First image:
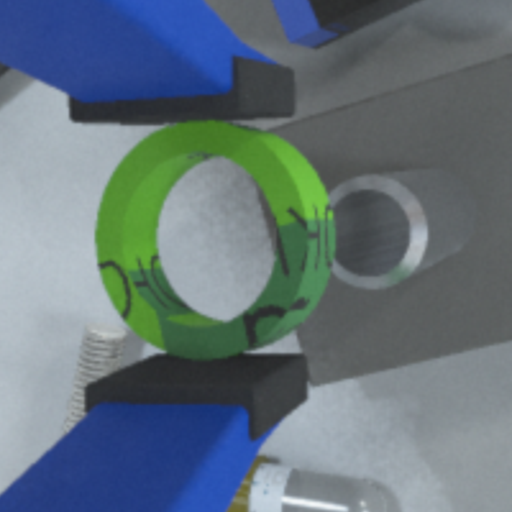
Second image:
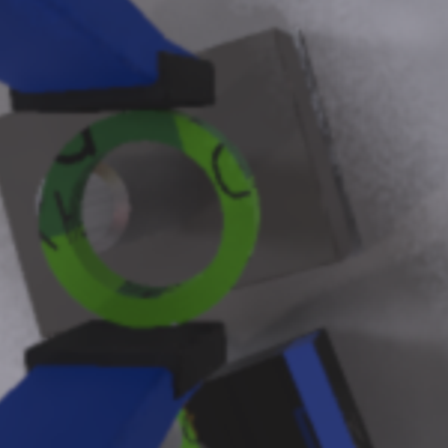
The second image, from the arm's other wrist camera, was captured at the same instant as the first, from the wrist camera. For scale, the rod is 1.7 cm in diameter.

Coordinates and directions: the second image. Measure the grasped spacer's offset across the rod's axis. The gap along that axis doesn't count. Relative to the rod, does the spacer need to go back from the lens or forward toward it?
Back from the lens, 17 mm.
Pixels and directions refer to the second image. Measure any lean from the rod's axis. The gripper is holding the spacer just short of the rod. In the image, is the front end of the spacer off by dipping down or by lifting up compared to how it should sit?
up
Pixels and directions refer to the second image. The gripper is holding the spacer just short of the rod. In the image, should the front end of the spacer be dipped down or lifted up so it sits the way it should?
down
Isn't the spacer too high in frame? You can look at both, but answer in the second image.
No
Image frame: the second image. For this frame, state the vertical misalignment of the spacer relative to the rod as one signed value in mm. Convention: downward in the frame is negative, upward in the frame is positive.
-3 mm
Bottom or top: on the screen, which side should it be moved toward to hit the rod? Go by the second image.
top
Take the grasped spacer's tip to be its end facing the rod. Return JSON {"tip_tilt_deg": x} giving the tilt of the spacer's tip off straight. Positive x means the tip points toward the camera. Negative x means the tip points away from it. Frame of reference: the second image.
{"tip_tilt_deg": -6}
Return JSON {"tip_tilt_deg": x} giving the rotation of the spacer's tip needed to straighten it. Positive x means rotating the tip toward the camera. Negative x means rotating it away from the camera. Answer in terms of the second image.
{"tip_tilt_deg": 6}
